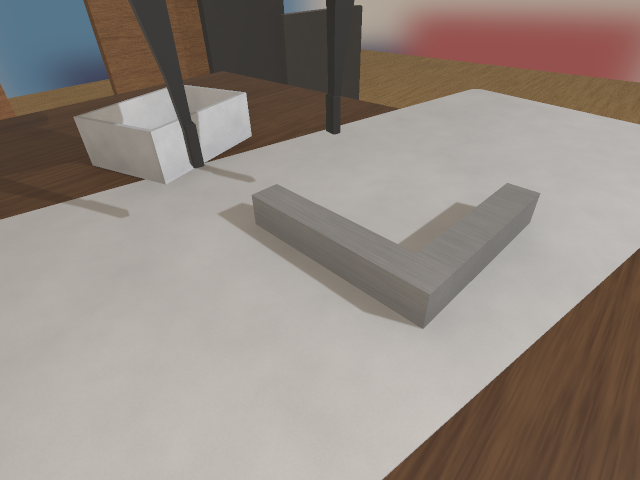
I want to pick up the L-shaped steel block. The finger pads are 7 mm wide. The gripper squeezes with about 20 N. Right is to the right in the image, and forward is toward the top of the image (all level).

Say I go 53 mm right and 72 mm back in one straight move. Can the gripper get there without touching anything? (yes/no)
yes
